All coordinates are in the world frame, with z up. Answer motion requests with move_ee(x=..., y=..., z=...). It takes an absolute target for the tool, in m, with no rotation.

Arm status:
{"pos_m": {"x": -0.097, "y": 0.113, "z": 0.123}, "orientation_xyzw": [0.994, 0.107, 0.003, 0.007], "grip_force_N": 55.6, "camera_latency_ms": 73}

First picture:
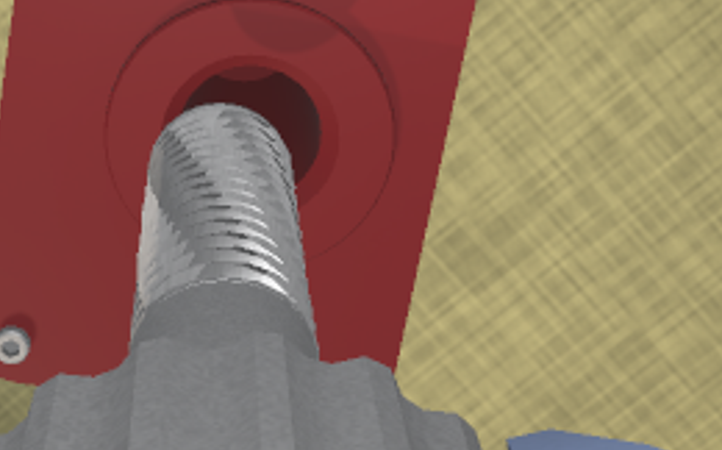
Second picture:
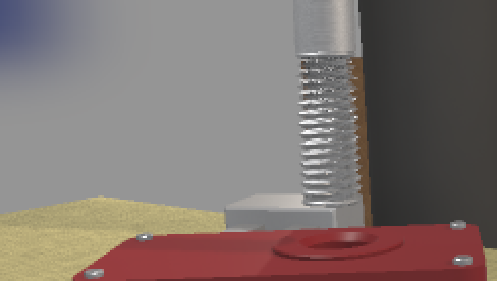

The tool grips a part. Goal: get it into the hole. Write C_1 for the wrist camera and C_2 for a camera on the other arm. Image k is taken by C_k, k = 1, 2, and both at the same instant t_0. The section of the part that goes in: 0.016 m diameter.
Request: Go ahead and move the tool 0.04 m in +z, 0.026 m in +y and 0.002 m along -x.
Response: move_ee(x=-0.099, y=0.139, z=0.163)
